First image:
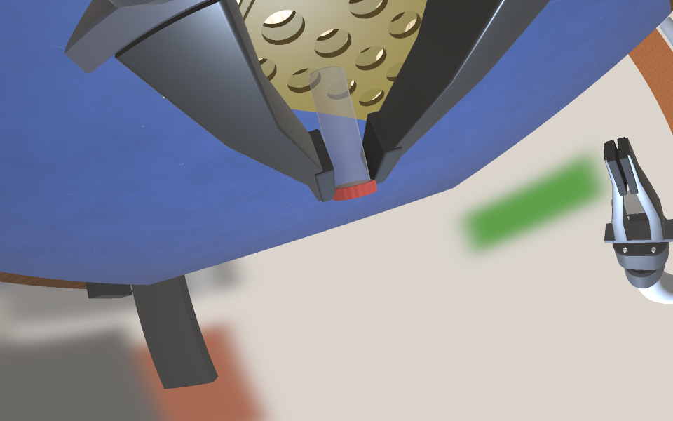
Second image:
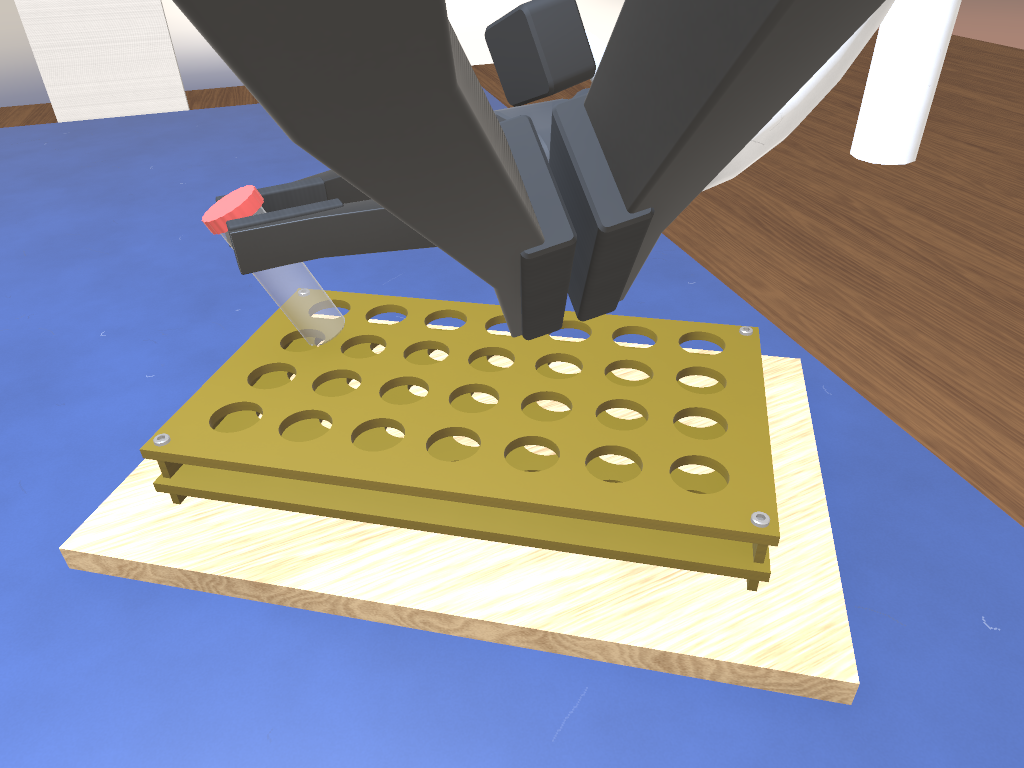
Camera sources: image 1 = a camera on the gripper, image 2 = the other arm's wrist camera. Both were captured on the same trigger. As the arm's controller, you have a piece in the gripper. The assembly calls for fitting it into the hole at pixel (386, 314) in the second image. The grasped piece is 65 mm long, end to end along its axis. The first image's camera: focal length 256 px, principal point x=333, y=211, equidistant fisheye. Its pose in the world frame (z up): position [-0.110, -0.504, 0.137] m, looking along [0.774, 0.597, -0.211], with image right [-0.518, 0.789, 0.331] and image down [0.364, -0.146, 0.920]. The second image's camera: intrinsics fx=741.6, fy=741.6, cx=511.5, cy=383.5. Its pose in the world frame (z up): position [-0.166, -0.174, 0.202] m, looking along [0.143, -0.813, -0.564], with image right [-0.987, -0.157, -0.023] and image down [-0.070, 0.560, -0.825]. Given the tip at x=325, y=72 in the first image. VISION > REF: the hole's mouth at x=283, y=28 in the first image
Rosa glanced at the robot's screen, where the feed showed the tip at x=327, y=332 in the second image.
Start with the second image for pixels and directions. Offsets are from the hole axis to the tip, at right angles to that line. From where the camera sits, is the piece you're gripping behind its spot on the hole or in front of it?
In front
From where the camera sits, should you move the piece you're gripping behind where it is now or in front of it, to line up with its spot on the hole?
Behind
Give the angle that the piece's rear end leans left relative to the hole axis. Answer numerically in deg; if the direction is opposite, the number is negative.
24
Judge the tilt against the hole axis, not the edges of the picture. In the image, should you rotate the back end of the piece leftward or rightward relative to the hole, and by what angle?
Rightward, 24°
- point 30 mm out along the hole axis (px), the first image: x=301, y=70
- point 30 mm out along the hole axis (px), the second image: x=378, y=253
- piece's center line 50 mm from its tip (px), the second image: x=253, y=236
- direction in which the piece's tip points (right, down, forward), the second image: [0.42, 0.69, 0.59]
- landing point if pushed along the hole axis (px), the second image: x=330, y=346
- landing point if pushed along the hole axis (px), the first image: x=321, y=64
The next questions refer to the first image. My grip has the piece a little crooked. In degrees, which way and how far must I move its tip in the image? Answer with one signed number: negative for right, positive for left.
9°
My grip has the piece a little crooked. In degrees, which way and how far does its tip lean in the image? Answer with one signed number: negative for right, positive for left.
-9°
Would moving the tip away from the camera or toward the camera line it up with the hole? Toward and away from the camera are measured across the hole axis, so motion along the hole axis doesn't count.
toward
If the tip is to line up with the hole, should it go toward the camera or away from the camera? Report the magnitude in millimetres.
toward, 32 mm
